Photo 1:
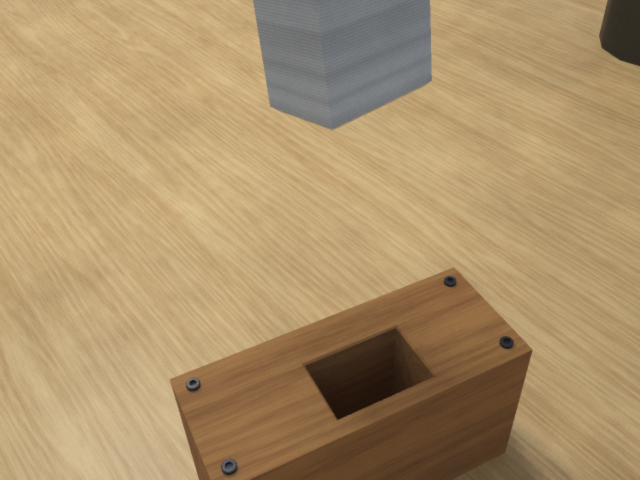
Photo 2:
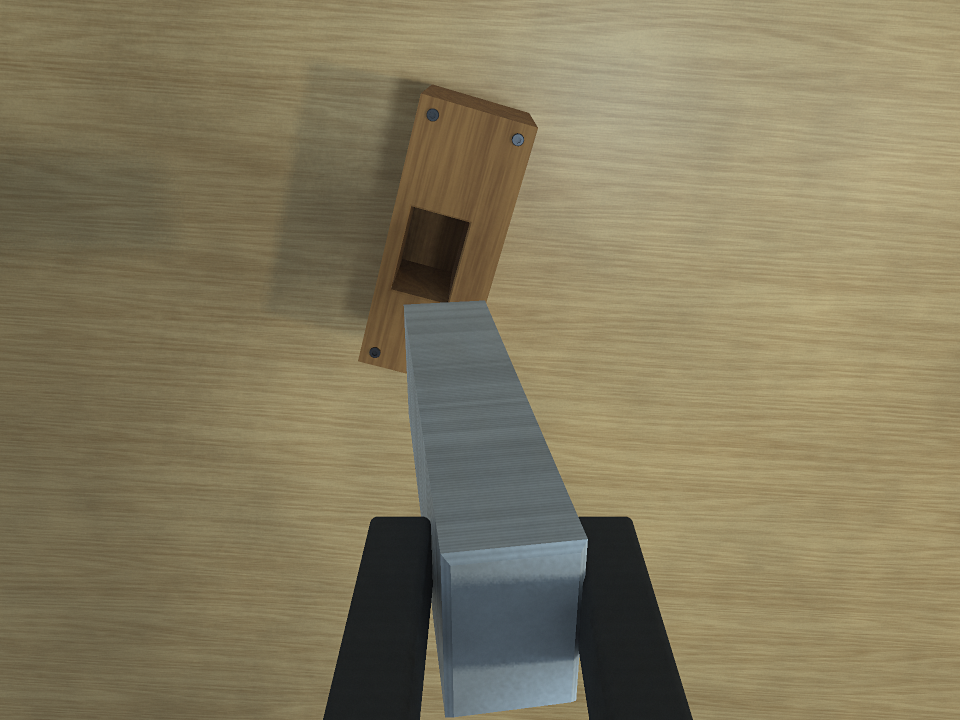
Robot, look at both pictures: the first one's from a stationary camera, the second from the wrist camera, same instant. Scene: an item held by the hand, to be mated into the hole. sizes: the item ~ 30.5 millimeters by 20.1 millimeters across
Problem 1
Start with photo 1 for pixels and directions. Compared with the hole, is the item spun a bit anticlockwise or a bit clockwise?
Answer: anticlockwise
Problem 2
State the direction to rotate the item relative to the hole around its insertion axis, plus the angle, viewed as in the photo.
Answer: clockwise, 15.7°
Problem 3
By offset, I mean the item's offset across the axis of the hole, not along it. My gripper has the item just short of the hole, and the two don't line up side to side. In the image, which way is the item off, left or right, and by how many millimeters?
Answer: Left, 4.8 mm
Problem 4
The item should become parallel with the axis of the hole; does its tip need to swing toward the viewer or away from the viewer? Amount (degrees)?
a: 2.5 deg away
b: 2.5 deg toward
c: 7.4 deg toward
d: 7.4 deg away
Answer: d
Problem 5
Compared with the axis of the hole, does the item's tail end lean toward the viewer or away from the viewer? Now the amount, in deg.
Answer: Away, 7.4 deg
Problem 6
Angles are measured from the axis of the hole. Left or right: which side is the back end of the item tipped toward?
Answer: Left
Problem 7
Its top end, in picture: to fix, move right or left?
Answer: right
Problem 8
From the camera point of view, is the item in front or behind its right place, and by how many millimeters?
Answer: Behind, 9.1 mm
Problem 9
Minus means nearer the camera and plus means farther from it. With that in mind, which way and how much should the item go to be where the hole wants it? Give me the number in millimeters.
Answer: -9.1 mm
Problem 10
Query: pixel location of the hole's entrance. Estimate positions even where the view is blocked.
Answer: [368, 369]
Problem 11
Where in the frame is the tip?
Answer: [352, 98]
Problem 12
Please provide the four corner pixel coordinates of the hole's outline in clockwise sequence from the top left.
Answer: [304, 364], [396, 326], [434, 375], [337, 418]
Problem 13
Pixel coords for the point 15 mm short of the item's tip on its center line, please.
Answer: [345, 31]
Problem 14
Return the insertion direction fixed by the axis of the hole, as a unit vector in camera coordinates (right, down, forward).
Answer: [0.03, 0.75, 0.66]
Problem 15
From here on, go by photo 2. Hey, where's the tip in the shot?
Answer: [445, 356]
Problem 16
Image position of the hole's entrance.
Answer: [429, 256]
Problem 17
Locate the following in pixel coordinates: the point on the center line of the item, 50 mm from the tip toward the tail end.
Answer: [471, 462]
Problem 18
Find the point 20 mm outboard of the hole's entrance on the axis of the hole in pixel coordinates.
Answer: [425, 272]
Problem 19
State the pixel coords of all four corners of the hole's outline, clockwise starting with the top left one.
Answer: [411, 206], [469, 222], [447, 304], [390, 289]
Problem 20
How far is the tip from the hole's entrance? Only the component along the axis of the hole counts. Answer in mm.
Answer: 84.6 mm
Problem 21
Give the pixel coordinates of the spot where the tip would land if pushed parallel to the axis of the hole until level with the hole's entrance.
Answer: [456, 265]
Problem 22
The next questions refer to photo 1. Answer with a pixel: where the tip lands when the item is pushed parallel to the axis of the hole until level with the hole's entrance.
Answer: [352, 345]
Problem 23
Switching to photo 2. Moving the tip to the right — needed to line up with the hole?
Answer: No
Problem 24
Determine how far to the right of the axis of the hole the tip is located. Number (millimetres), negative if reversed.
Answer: +10.2
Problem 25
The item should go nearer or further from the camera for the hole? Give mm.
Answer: Nearer, 1.0 mm.
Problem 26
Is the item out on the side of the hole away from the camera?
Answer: Yes
